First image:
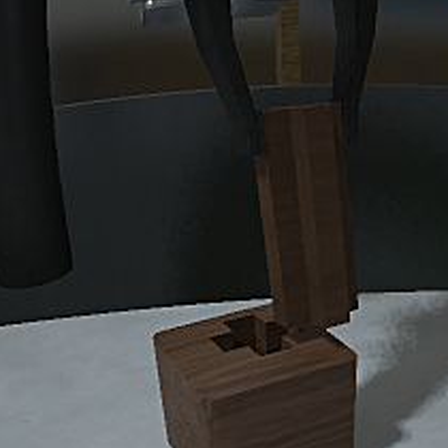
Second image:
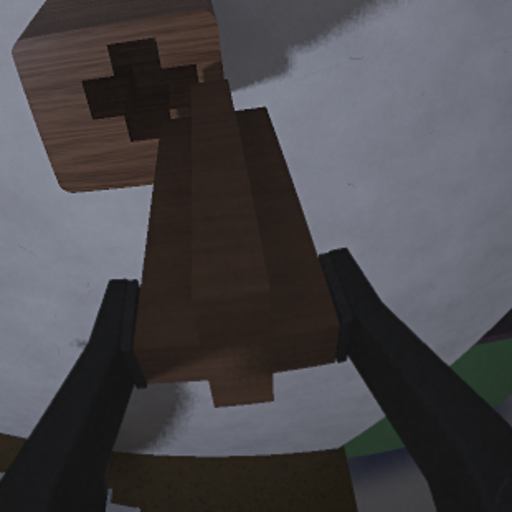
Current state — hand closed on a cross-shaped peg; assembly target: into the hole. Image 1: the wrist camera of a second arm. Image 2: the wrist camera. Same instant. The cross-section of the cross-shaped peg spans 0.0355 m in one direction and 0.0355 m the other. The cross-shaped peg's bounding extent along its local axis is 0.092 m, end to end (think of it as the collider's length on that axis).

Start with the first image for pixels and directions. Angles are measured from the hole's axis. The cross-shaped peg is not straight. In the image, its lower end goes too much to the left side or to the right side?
right
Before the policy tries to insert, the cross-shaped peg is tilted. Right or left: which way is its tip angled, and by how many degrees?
Right, 5 degrees
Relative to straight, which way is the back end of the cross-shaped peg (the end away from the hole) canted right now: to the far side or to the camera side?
Far side
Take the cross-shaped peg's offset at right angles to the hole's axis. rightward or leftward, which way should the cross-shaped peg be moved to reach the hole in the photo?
leftward
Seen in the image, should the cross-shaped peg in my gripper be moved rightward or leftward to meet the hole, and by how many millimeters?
Leftward, 27 mm
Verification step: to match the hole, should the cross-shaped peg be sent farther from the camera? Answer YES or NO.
YES
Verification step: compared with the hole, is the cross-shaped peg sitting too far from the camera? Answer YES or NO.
NO
